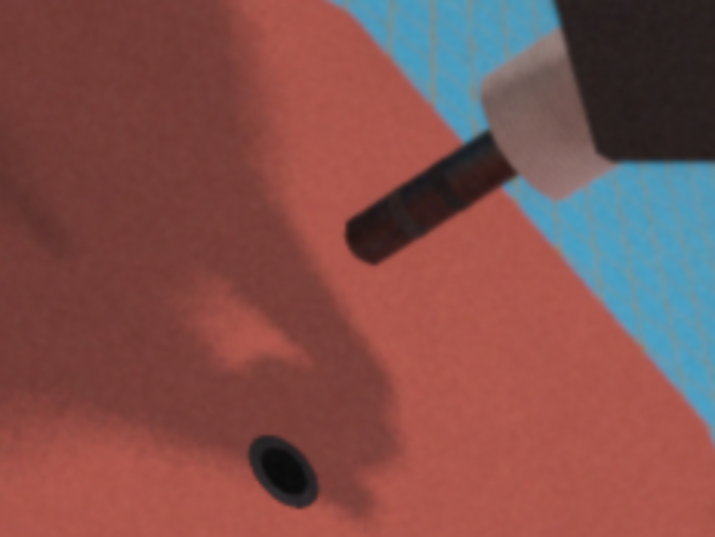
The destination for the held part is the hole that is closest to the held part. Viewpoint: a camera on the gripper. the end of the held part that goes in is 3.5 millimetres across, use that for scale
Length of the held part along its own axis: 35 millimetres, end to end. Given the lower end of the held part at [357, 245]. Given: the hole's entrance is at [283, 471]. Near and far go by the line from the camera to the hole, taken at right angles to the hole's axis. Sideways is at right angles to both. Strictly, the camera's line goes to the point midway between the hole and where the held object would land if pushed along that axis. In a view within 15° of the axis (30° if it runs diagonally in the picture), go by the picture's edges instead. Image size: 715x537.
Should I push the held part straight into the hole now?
No. Tilt the held part's tail end 8.3° up in the image, pivoting on its tip. Shift the held part 8.1 mm down in the image and 1.8 mm farther from the camera. Then slide it straight in.
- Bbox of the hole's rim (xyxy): [260, 447, 307, 496]
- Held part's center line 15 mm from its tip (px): [539, 129]
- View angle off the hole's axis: 54.6°
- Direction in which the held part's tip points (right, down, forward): [-0.81, 0.46, 0.35]
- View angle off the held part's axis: 60.7°
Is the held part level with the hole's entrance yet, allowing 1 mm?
No
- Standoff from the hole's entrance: 17.3 mm
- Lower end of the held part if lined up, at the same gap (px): [450, 329]
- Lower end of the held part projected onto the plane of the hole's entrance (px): [191, 395]
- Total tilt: 8.3°
